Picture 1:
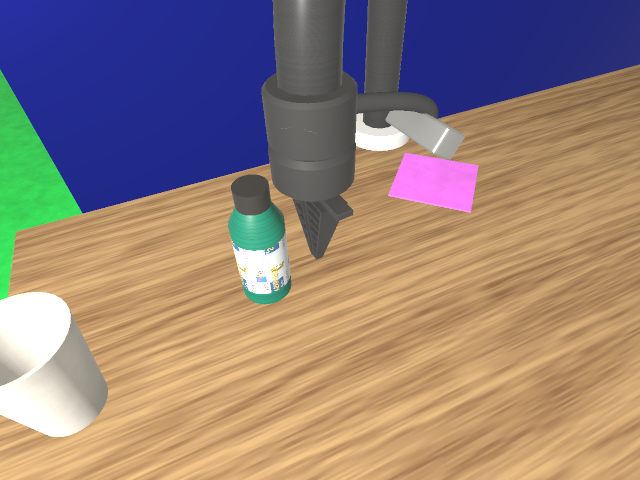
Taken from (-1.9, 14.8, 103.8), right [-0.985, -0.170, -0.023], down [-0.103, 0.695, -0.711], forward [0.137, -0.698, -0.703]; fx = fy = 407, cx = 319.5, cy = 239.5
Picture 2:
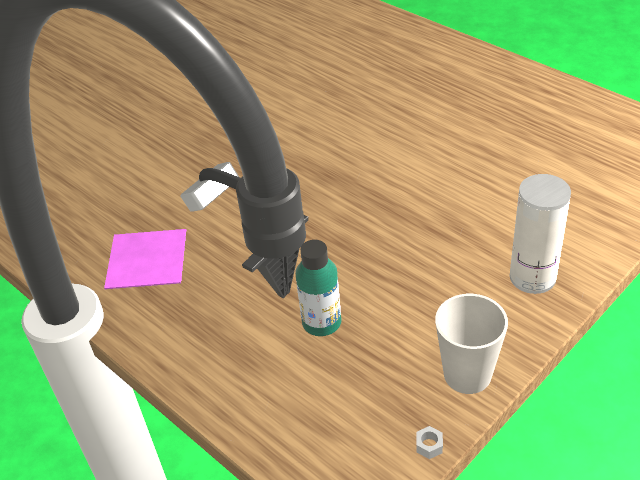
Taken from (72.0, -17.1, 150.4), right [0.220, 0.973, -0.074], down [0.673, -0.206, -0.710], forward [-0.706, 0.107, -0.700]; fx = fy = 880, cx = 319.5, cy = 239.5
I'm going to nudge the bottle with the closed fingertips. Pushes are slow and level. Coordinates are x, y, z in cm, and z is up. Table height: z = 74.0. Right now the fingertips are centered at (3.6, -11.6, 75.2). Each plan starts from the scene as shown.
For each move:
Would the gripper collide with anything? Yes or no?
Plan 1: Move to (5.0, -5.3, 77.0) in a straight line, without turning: Yes
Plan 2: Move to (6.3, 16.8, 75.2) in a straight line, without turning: Yes
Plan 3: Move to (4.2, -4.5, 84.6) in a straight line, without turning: No
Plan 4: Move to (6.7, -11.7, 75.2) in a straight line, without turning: Yes
